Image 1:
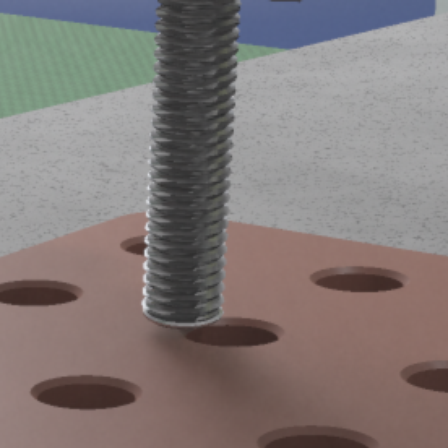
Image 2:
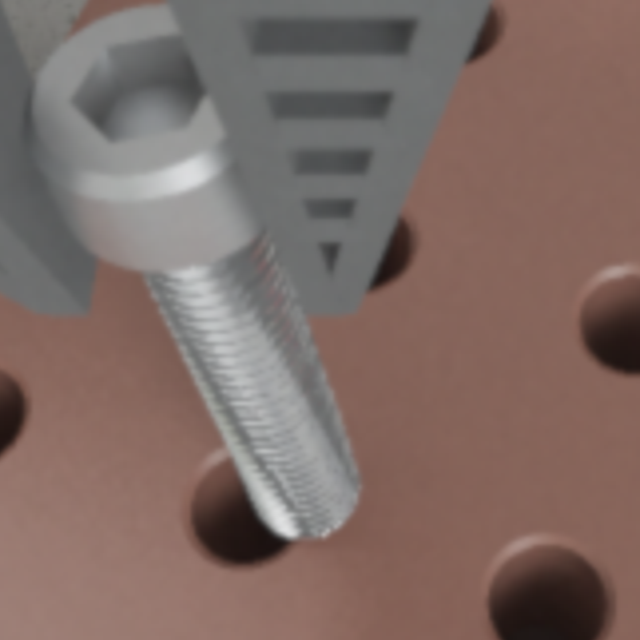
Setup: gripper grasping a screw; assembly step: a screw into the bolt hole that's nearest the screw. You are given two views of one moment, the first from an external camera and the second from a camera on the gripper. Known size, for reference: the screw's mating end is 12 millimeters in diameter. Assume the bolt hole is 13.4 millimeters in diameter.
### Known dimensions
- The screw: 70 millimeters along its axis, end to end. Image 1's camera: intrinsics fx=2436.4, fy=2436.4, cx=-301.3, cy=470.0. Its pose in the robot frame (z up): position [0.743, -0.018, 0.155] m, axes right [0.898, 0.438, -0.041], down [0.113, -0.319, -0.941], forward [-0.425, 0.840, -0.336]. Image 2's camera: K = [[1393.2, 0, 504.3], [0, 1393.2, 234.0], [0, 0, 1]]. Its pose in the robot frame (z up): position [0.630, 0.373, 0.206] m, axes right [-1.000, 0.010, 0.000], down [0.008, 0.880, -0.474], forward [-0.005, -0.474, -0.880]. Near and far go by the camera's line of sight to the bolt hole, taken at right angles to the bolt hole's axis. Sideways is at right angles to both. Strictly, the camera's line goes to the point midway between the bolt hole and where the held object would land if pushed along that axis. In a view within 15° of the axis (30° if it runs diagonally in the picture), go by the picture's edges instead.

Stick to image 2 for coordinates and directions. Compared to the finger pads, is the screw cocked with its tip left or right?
Right
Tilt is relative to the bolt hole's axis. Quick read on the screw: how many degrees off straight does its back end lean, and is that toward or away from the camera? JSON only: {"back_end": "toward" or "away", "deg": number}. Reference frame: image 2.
{"back_end": "away", "deg": 7}
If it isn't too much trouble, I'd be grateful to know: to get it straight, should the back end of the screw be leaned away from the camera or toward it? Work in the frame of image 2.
Toward
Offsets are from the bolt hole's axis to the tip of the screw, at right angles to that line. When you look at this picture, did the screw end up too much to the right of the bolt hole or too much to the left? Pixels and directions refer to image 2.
right
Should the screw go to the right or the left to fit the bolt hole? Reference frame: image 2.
It should go to the left.
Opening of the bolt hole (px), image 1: [232, 331]
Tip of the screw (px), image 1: [182, 314]
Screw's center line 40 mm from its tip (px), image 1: [195, 52]
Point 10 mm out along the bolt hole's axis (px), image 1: [234, 265]
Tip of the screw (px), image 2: [309, 492]
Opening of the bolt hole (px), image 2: [247, 504]
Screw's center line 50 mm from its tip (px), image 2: [208, 244]
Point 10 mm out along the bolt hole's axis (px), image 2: [232, 476]
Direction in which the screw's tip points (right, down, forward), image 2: [0.05, 0.57, 0.82]
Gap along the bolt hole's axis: 2.1 mm
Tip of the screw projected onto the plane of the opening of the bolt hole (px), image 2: [311, 497]
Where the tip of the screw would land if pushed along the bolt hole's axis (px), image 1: [181, 328]
